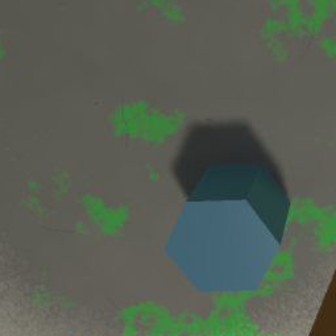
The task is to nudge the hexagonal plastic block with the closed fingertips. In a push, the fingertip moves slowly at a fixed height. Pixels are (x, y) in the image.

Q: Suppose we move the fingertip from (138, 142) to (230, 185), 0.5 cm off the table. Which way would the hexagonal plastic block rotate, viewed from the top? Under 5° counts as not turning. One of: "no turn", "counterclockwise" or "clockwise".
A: clockwise

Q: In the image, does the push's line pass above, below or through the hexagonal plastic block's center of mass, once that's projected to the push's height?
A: Above it
